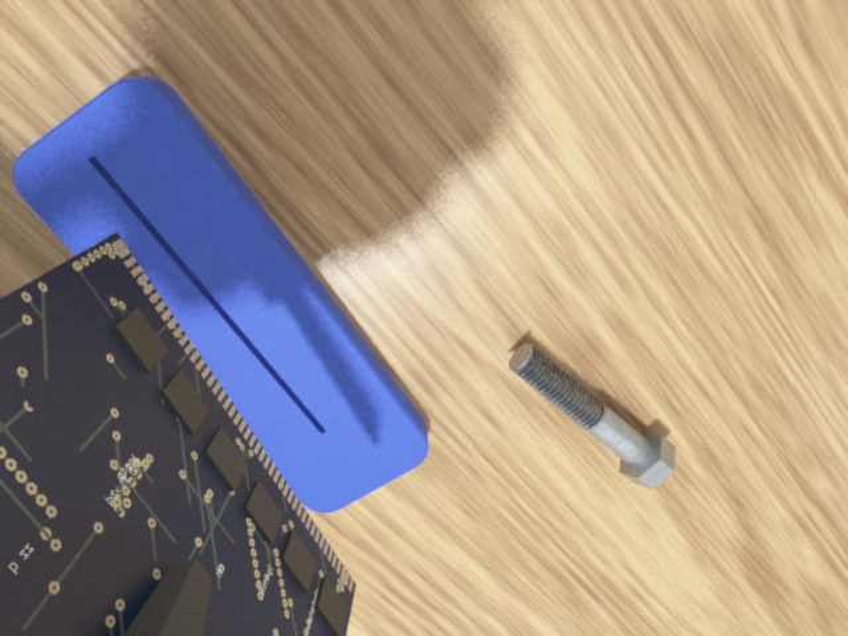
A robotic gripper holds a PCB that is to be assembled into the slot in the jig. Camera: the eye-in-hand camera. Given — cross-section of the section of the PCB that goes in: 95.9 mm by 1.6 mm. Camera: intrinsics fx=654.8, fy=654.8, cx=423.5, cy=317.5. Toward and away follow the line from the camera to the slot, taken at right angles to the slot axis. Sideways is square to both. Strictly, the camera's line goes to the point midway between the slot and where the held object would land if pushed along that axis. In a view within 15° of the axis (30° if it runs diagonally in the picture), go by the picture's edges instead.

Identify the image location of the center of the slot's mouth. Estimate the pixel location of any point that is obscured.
(218, 308)

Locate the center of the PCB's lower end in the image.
(247, 429)

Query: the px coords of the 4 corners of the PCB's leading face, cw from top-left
(118, 246), (125, 243), (351, 576), (345, 578)

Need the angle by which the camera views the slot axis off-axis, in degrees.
27

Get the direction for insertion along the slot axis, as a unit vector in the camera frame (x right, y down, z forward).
[-0.05, -0.40, 0.91]

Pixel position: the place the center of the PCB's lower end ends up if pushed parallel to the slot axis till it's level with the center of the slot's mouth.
(279, 339)

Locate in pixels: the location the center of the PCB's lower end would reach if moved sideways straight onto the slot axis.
(167, 392)

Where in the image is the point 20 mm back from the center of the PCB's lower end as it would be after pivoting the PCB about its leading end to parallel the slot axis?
(226, 488)

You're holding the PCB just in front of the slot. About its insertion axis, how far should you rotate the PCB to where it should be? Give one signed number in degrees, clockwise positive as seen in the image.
-6°

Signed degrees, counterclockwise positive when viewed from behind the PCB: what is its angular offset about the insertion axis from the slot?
-6

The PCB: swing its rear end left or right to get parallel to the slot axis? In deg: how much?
5° right

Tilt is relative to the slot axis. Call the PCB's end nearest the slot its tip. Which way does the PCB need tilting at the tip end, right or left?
Left
